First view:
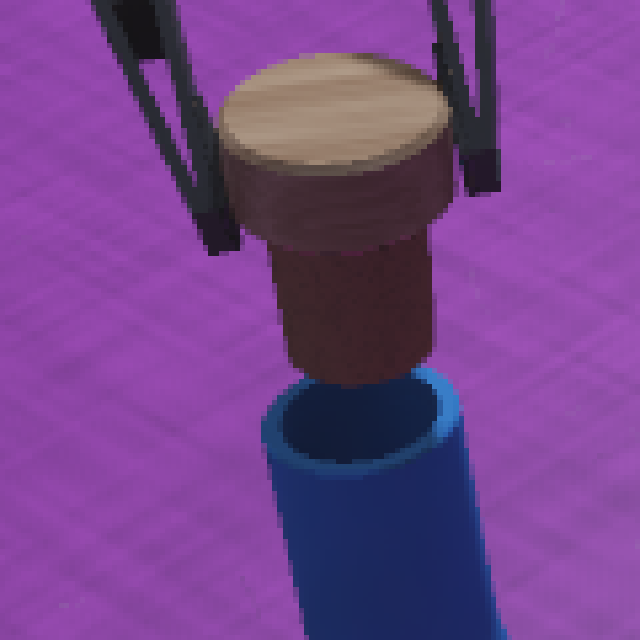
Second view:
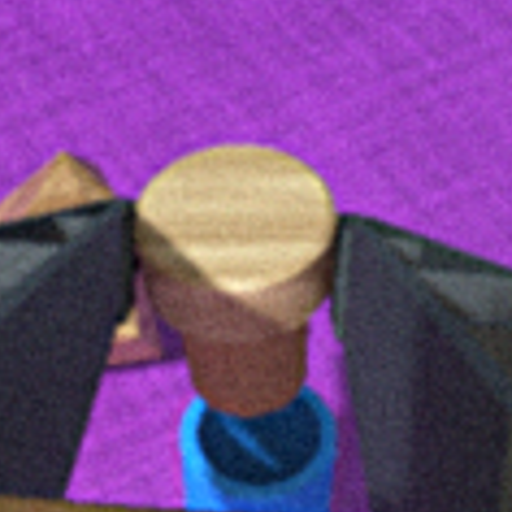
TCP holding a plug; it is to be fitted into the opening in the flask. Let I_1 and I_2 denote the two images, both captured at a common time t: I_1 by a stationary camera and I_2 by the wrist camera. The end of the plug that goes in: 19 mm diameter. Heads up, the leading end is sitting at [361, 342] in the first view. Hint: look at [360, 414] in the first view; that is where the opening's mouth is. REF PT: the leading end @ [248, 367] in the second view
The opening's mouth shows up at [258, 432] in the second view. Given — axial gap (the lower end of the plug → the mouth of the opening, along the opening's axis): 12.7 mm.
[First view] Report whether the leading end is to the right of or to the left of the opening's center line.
Right
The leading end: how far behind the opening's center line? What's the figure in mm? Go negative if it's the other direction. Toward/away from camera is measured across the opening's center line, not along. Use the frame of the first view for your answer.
-3.0
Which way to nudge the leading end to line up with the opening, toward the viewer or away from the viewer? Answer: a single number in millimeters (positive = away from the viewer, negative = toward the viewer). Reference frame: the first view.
3.0
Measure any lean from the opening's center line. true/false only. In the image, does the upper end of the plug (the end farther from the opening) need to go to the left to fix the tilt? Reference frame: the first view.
true
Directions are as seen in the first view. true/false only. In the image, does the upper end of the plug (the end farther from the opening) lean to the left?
false
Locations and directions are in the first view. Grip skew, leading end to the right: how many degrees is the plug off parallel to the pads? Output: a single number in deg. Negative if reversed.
-6
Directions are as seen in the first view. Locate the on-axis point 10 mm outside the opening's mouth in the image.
[347, 349]
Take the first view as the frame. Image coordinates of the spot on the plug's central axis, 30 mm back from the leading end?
[335, 132]
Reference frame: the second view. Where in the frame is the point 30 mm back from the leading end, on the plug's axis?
[235, 227]
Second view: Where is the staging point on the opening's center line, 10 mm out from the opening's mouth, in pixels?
[259, 394]
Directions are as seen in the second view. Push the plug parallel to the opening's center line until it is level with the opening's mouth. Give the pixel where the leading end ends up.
[248, 415]
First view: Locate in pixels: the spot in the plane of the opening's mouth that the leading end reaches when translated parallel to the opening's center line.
[377, 425]
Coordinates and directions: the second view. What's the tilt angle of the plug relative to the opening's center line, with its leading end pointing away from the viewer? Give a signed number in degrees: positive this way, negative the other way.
-1
